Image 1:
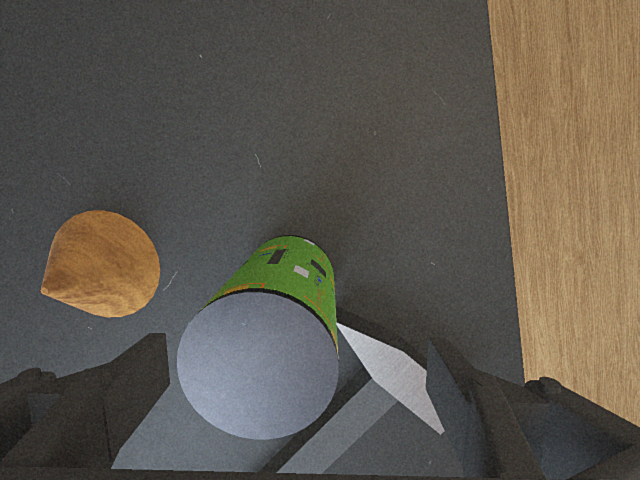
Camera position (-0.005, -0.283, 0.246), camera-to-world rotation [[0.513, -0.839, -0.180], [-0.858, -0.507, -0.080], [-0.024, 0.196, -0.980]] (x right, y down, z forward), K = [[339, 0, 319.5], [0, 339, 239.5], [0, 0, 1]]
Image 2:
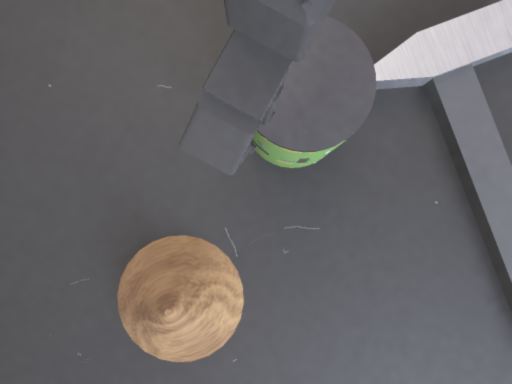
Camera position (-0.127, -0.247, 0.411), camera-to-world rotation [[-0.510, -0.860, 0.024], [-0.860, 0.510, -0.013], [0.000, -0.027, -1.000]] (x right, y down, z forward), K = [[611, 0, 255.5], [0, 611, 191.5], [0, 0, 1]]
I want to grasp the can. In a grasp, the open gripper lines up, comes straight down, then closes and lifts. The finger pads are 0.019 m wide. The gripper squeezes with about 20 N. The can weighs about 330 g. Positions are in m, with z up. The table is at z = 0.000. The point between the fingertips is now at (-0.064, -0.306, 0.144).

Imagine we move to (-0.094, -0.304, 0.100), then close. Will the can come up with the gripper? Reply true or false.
true

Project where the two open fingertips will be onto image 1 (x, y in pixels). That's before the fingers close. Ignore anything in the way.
(179, 356) and (359, 359)

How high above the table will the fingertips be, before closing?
0.100 m

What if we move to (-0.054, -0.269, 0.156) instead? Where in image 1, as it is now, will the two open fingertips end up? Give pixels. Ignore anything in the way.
(47, 294) and (348, 298)

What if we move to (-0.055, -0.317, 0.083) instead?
(250, 291) and (420, 293)

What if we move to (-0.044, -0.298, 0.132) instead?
(188, 287) and (431, 290)

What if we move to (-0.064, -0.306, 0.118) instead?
(197, 324) and (408, 328)

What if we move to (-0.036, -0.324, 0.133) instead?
(259, 307) and (504, 311)

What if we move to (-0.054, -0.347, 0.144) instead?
(289, 395) and (546, 400)

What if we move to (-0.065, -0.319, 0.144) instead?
(202, 381) and (459, 385)
